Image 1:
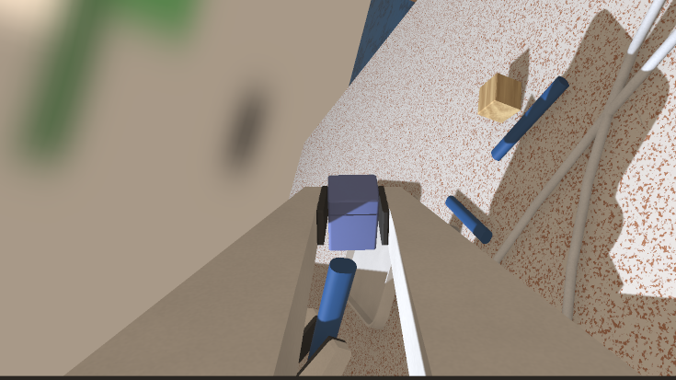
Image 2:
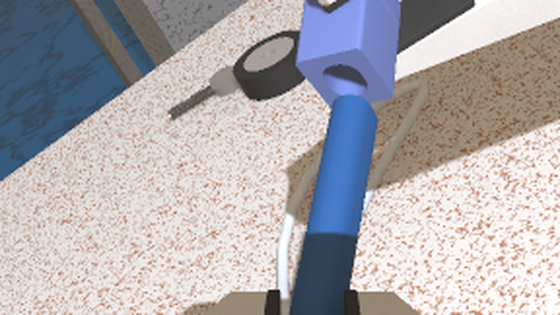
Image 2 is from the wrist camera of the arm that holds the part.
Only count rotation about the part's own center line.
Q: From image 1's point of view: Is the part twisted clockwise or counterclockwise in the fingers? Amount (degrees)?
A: 26° clockwise
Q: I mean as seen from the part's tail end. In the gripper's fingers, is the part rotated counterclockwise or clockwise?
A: counterclockwise
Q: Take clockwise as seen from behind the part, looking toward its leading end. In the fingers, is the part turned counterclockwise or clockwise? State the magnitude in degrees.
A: 26° counterclockwise
